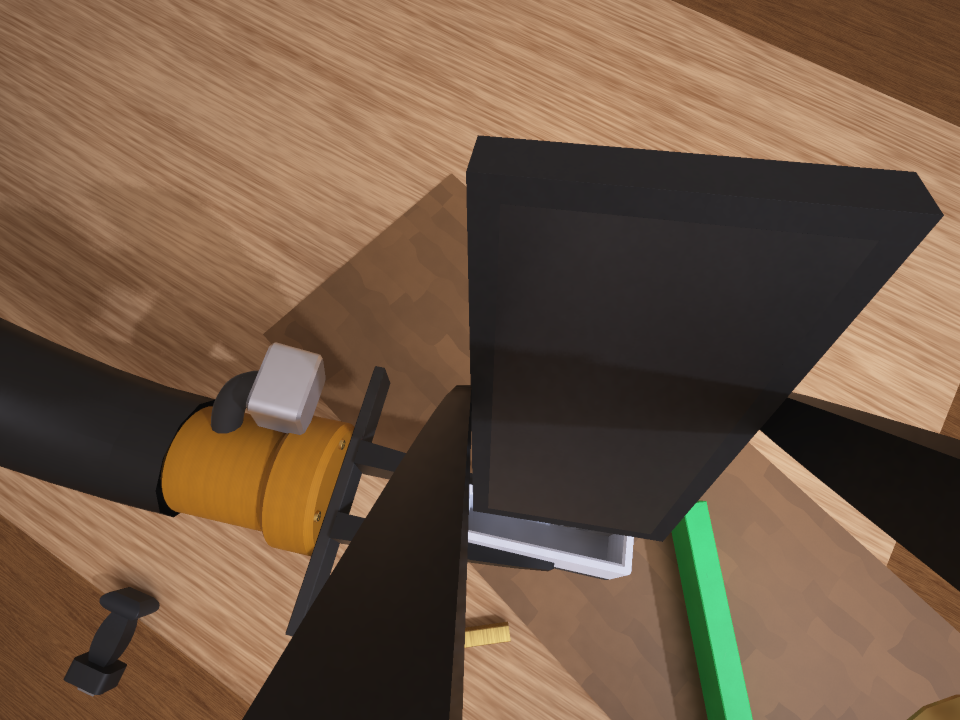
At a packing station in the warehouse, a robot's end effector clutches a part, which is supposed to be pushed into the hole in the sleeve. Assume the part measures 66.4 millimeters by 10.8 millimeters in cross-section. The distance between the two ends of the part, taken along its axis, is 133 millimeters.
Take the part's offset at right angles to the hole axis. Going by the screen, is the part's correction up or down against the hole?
The correction is up on the screen.
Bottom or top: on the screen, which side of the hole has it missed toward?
bottom
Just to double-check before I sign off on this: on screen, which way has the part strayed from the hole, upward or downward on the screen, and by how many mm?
Downward, 1.7 mm
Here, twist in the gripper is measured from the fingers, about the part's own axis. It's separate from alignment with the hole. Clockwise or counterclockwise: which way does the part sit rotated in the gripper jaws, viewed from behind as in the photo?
Clockwise
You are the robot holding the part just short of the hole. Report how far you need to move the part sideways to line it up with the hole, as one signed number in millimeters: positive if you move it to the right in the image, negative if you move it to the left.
-1.5 mm
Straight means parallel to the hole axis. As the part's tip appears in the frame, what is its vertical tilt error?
Tip tilted down
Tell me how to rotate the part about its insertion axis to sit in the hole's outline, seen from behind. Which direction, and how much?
Clockwise, 2.5 degrees
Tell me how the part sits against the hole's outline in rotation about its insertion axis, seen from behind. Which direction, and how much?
Counterclockwise, 2.5 degrees
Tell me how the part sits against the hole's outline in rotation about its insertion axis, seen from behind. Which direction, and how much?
Counterclockwise, 2.5 degrees
